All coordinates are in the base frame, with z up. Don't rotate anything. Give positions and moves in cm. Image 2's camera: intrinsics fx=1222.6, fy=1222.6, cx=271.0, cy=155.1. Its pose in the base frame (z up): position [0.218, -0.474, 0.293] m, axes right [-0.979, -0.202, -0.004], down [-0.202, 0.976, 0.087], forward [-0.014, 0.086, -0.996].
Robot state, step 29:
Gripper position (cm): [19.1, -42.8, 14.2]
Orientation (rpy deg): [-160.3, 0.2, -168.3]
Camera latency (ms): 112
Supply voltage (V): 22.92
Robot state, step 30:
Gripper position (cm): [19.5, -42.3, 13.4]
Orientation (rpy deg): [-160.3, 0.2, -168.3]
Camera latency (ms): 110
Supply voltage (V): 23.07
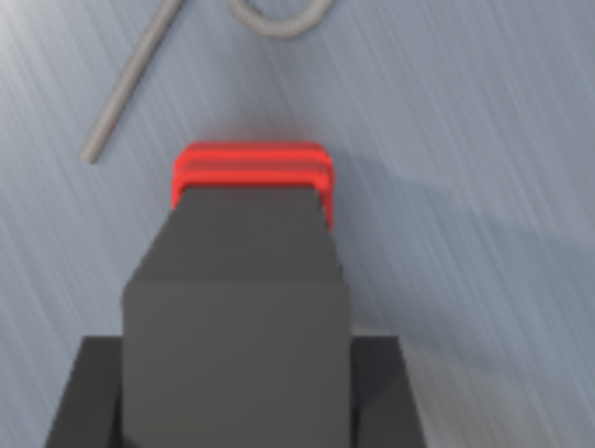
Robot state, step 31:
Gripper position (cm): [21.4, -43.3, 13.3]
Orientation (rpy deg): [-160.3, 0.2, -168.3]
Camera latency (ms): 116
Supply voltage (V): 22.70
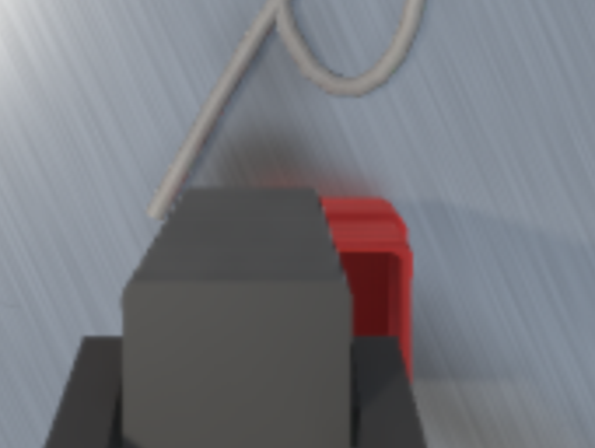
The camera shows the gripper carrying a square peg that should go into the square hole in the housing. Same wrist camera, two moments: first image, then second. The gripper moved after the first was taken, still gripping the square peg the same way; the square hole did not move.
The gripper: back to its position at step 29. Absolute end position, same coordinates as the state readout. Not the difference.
[19.1, -42.8, 14.2]
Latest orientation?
[-160.3, 0.2, -168.3]
